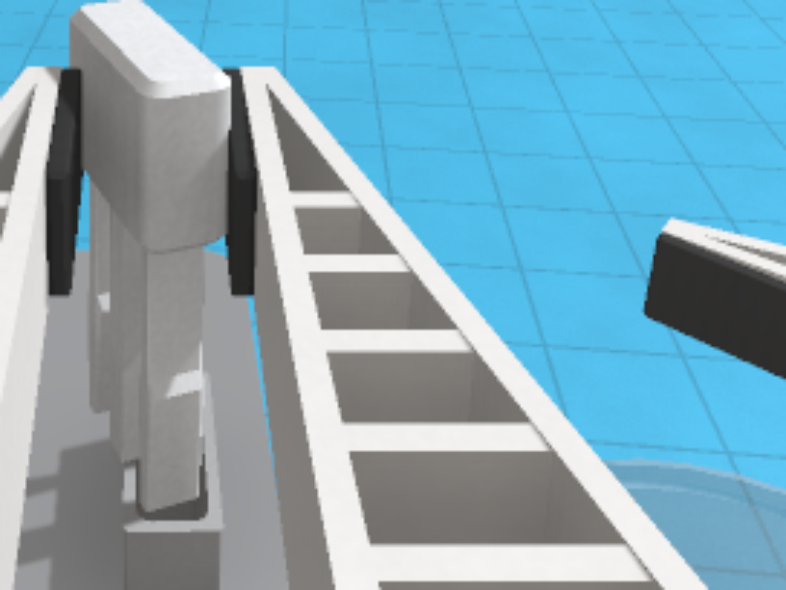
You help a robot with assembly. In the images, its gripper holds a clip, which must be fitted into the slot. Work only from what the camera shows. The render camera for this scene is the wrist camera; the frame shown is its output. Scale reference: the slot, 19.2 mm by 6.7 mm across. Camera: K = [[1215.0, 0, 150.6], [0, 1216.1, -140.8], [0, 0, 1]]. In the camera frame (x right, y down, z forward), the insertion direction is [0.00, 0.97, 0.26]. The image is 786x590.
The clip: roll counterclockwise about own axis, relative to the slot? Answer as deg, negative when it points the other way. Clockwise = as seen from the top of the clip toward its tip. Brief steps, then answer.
Across its tip, its midline runs from x=115, y=454 to x=166, y=441
Matched to the slot, that would run from x=113, y=448 to x=168, y=448
So it's rolled about 21° counterclockwise
Answer: 21
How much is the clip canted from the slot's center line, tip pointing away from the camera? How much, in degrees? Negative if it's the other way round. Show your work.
If it were straight, the clip would be seen about 49° from end-on
It's seen about 51° from end-on
Its top leans 51 - 49 = 2° away from the camera, so its tip points toward the camera
Answer: -2
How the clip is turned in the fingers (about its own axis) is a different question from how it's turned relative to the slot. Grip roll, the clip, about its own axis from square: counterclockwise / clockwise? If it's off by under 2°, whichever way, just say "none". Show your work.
Across its tip, its midline runs from x=115, y=454 to x=166, y=441
Square in the fingers, that would run from x=113, y=447 to x=168, y=448
So it's rolled about 22° counterclockwise
Answer: counterclockwise
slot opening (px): x=169, y=444
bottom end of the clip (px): x=141, y=448
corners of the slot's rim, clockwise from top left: x=135, y=379, x=198, y=379, x=209, y=520, x=136, y=521
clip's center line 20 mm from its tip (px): x=143, y=263
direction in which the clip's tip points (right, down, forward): [-0.01, 0.98, 0.22]
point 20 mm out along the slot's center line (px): x=171, y=266
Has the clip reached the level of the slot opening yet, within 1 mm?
yes
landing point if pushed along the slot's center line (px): x=141, y=451
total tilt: 2°
